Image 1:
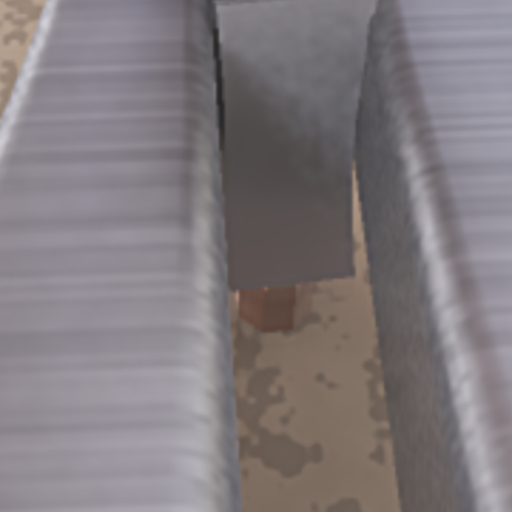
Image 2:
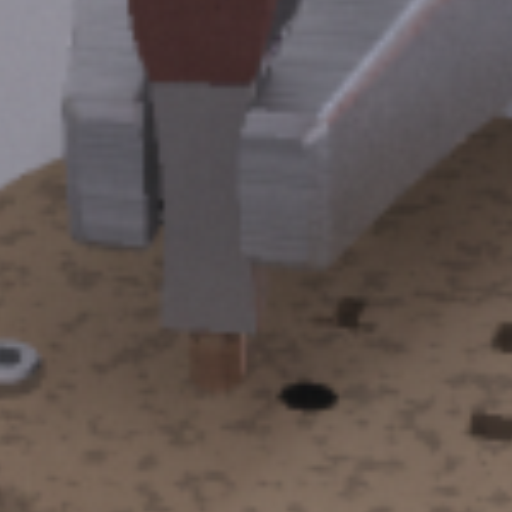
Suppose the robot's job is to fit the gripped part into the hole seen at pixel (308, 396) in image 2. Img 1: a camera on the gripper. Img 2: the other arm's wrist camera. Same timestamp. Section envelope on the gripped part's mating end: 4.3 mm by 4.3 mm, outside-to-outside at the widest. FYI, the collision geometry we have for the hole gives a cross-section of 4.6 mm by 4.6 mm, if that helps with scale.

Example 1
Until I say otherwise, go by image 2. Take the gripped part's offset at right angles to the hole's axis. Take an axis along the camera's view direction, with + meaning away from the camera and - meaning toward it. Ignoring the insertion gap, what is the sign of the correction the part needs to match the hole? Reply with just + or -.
-

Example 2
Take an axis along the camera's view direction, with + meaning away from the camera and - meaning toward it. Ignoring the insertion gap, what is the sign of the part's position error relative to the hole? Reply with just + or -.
+

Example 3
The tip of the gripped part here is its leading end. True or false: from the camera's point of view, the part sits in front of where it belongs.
False

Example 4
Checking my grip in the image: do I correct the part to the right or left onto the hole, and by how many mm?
Right, 7.3 mm

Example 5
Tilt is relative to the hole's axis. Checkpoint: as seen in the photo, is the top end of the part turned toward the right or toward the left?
left

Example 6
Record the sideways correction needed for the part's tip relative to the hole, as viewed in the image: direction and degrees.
Left, 3°

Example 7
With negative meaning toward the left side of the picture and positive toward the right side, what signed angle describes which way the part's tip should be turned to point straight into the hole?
-3°

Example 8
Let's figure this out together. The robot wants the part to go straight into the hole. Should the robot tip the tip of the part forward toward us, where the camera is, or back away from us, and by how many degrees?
Forward toward us, 4 degrees.

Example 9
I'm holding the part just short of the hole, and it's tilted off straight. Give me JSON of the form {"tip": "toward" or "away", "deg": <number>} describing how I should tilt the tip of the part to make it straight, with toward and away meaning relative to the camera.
{"tip": "toward", "deg": 4}

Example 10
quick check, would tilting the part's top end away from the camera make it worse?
no
